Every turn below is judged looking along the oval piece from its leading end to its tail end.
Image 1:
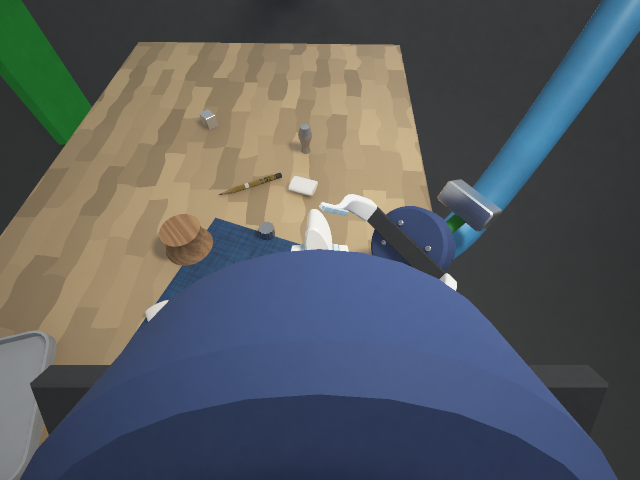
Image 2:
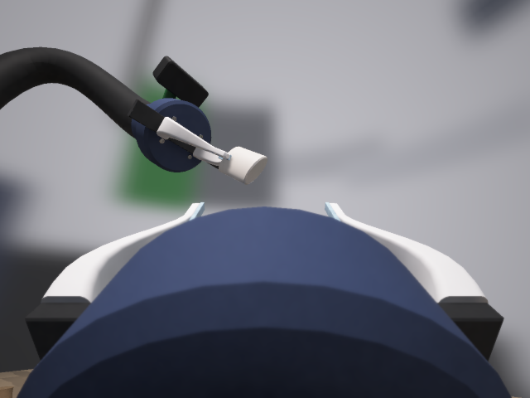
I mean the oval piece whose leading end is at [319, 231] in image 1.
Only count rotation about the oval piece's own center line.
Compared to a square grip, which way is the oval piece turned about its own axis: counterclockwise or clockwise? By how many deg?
Clockwise, 16.1°
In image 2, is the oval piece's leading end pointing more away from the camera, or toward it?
Toward
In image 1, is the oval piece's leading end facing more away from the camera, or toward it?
Away
